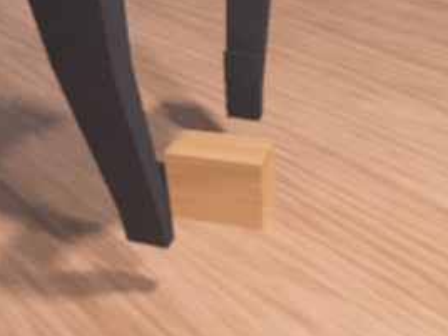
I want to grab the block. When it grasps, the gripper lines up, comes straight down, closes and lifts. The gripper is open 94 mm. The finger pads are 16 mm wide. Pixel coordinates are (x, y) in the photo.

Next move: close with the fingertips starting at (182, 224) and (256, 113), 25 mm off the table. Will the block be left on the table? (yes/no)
no
